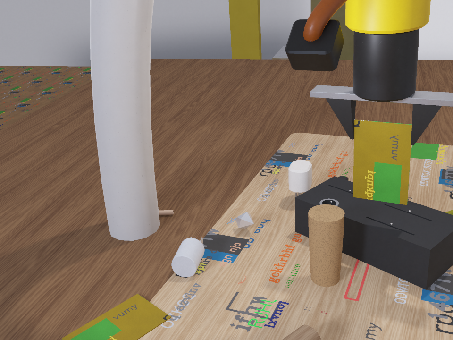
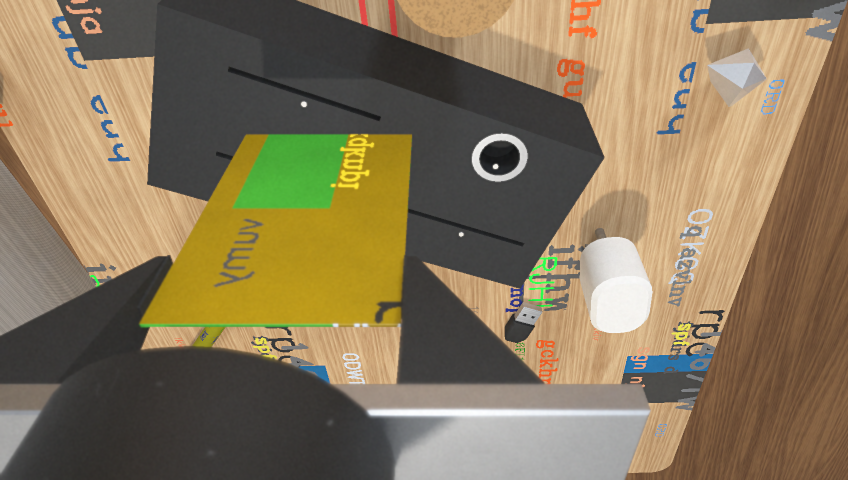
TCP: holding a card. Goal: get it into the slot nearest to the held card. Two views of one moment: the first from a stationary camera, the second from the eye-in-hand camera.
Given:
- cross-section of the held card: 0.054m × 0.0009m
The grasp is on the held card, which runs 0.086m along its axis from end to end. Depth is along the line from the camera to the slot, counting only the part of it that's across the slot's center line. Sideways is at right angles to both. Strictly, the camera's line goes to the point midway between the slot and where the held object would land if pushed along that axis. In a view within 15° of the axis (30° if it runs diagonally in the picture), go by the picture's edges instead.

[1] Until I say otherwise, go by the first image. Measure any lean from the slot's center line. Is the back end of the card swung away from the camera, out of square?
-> No

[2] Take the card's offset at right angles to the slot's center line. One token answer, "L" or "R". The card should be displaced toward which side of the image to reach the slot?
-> R

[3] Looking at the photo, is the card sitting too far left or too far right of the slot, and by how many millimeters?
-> Too far left, 11.1 mm

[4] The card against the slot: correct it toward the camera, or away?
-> toward the camera

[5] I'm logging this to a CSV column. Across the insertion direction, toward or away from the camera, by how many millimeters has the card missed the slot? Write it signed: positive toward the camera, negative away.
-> -4.4

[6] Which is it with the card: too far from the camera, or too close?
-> Too far from the camera, 4.4 mm.

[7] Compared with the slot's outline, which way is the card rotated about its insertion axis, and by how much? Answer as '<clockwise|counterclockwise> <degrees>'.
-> counterclockwise 20
